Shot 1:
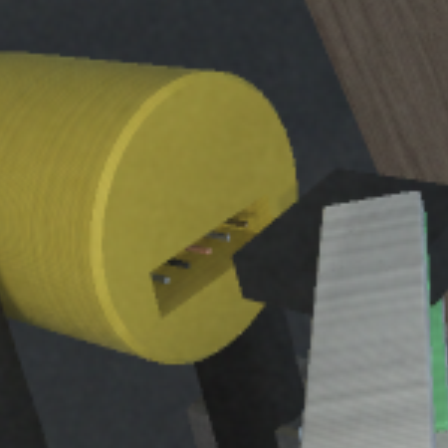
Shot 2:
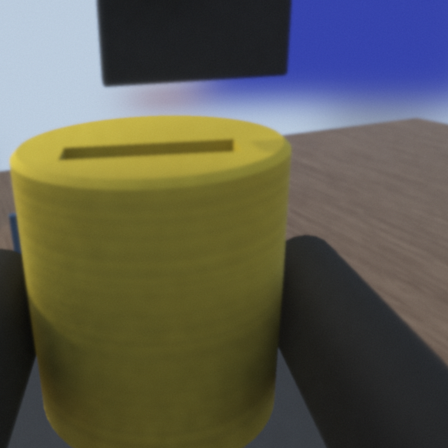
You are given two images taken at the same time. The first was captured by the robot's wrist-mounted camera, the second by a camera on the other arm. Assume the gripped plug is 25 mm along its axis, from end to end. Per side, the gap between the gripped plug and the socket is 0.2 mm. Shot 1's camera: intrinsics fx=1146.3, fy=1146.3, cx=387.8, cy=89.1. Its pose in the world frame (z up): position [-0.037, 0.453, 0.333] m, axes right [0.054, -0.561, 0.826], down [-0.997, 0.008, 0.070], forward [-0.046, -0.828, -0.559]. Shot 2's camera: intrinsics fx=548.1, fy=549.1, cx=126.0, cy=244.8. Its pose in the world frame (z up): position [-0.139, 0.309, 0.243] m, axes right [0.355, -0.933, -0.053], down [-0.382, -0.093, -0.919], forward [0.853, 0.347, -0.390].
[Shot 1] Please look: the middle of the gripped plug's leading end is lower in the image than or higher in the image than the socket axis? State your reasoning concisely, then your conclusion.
Leading end at x=289, y=229, socket at x=216, y=253
Gap along the axis ≈ 8.8 mm
Pushed straight in, it lands at x=241, y=220
Its miss has a component of 36.8 px up in the image
Scale that way ≈ 7.15 px/mm
Offset = 36.8 / 7.15 = 5.1 mm
=> higher

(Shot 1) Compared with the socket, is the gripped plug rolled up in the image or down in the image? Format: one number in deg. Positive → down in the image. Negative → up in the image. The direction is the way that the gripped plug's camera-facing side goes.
4

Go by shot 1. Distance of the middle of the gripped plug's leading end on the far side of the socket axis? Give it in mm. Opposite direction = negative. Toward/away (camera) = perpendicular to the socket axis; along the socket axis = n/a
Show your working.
Shot 1: leading end at x=289, y=229, socket at x=216, y=253
Shot 2: leading end at x=191, y=78, socket at x=149, y=149
Let g be the gap along the axis, d the offset away from shot 1's camera, and s the offset downward in shot 1
s ≈ -5.1 mm
In shot 1 it looks 9.1 mm out along the axis: 0.76 g + 0.65 d + 0.01 s = 9.1
In shot 2 it looks 9.1 mm out along the axis: 0.97 g - 0.13 d - 0.2 s = 9.1
Solving: g = 8.8 mm, d = 3.8 mm
=> 3.8

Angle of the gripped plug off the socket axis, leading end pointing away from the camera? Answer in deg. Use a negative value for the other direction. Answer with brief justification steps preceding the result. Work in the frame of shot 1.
If it were straight, the gripped plug would be seen about 52° from end-on
It's seen about 52° from end-on
Its back end leans 52 - 52 = 0°
=> 0

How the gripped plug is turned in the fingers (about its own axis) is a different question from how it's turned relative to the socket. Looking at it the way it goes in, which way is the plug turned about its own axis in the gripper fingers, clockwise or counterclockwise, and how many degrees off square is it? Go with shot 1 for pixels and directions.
3° clockwise

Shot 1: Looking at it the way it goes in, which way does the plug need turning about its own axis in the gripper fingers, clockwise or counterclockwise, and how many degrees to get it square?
3° counterclockwise
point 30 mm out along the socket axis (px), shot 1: x=394, y=291
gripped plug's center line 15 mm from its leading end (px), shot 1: x=378, y=246
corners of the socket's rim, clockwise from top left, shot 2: x=64, y=147, x=233, y=139, x=242, y=151, x=57, y=160
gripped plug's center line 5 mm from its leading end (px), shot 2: x=191, y=39
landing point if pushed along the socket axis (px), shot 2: x=191, y=143
